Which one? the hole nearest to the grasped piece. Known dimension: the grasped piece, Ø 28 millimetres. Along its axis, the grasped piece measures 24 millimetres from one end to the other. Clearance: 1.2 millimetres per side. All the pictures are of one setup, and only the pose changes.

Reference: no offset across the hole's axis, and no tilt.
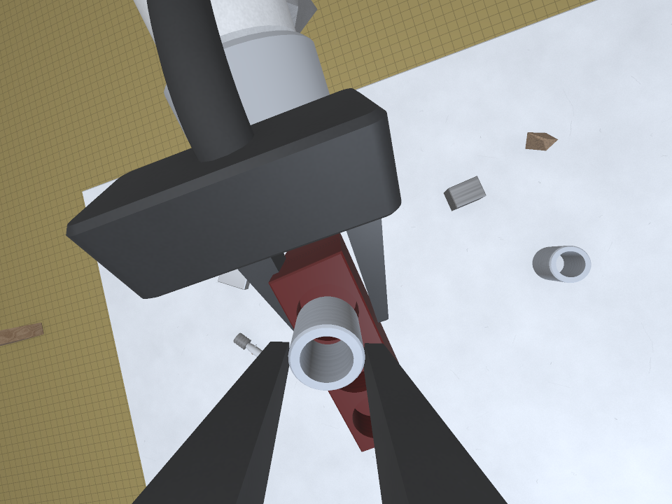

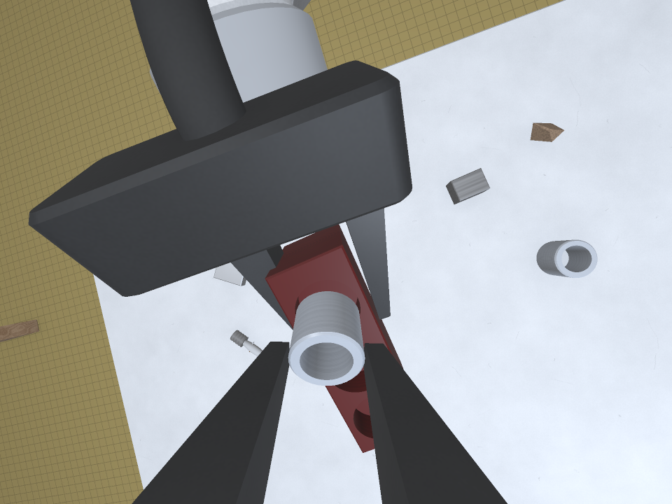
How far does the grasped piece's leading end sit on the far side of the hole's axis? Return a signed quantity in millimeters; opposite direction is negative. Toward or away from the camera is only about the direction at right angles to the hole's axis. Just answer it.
0.0
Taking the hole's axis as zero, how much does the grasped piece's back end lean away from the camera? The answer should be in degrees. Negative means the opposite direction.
+12
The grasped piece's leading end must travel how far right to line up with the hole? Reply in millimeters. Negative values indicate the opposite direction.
0.0
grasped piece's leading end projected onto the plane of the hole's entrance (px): [327, 310]

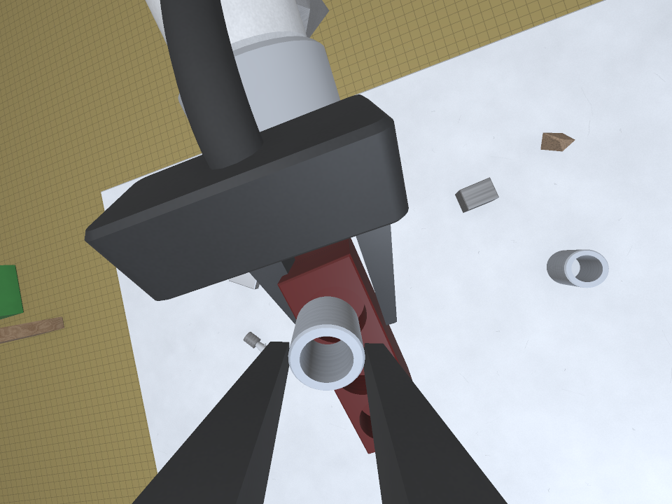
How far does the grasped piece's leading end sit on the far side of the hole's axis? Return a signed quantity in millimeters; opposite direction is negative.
-1.2
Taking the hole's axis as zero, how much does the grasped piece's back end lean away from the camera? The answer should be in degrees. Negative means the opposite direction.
0
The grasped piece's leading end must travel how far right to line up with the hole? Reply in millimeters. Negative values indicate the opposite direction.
+3.5
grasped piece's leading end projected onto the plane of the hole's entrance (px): [328, 312]

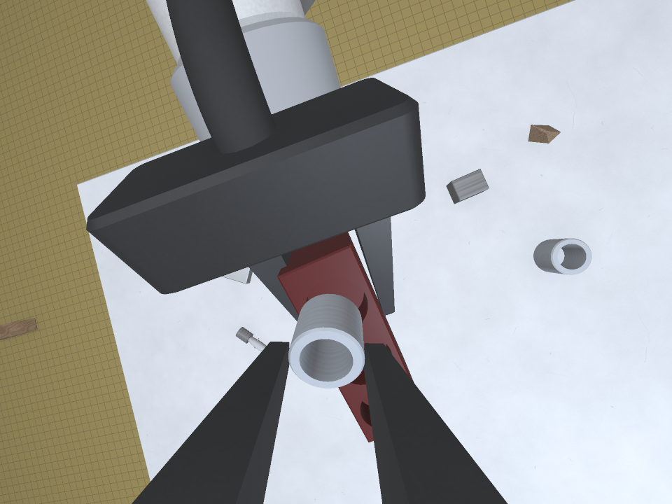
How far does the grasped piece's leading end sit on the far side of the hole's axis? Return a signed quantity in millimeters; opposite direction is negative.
+0.6
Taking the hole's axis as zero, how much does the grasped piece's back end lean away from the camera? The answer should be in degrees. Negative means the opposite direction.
+4
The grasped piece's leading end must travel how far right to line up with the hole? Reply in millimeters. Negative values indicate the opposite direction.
+3.4
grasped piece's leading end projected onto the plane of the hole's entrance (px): [329, 308]

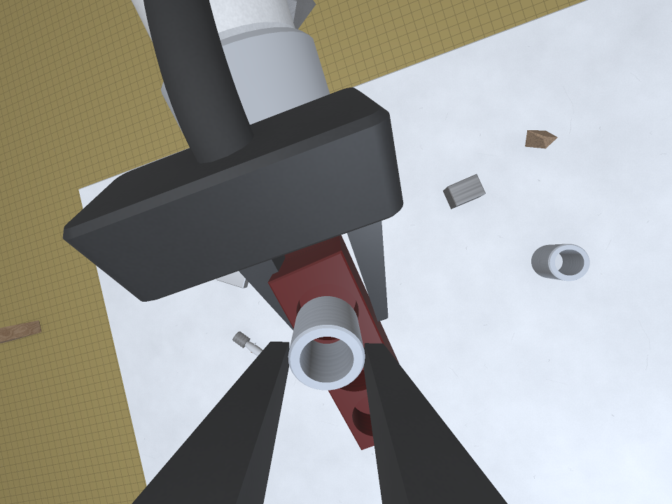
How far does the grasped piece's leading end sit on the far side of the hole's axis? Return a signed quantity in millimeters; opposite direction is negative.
0.0
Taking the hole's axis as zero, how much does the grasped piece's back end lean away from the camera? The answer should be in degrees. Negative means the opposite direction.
0
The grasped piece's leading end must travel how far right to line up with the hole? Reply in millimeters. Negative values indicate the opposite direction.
+0.3
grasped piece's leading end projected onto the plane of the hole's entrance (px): [327, 313]
